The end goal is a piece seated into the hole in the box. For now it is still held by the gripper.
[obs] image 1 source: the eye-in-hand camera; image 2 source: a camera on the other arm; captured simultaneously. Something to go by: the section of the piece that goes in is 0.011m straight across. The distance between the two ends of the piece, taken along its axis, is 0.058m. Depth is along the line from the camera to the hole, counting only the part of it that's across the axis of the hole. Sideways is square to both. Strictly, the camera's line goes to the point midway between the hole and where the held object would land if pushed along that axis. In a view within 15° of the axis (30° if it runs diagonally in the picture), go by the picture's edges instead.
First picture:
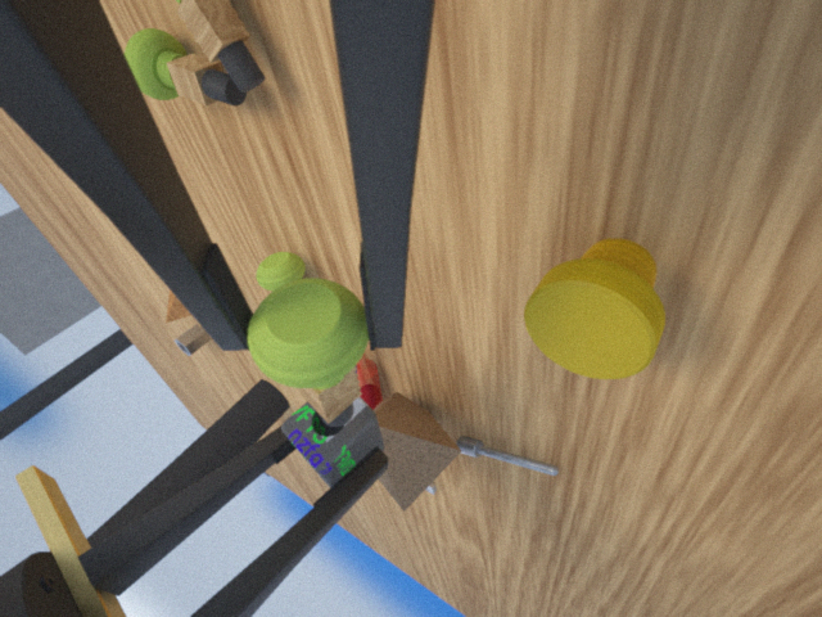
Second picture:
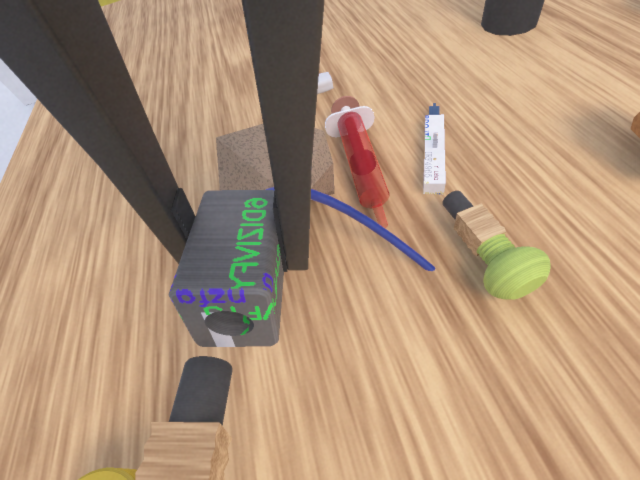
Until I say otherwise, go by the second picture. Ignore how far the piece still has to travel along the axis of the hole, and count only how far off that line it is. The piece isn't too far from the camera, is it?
Yes, it is.
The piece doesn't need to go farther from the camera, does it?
No, it doesn't.
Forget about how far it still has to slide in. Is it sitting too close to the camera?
No
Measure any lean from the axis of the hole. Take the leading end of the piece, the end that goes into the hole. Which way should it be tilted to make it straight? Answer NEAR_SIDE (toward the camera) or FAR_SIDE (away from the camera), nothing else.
FAR_SIDE
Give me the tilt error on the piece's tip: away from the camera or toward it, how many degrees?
Toward the camera, 2°
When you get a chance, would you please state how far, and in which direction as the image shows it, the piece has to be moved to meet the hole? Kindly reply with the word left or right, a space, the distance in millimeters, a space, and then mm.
right 3 mm
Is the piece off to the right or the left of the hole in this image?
The left
